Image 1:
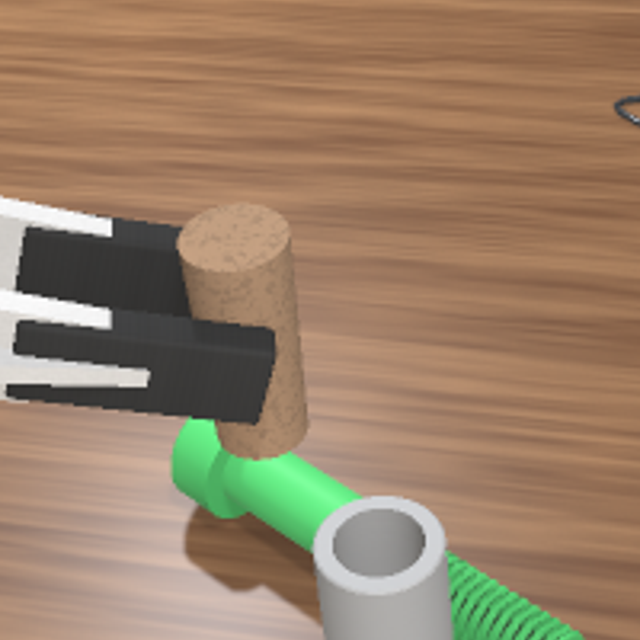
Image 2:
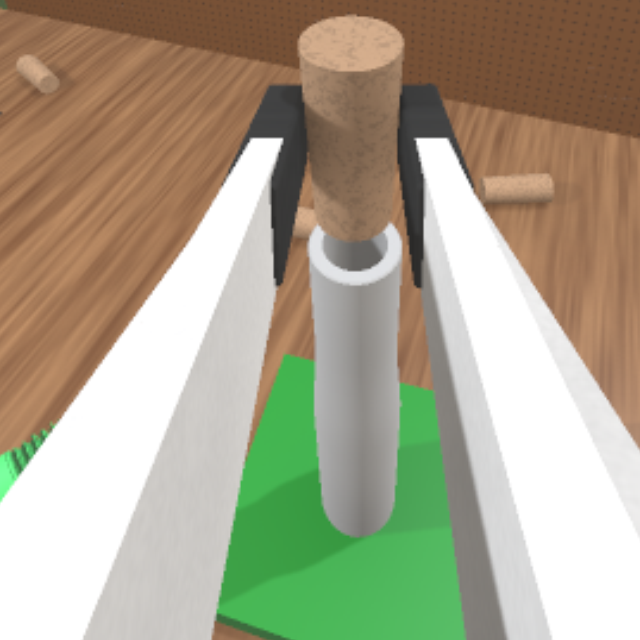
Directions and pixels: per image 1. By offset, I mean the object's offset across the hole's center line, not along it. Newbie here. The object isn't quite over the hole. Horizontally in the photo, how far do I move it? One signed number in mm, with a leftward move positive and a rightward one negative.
-16 mm
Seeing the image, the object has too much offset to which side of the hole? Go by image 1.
The left
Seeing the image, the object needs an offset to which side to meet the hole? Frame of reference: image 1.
The right
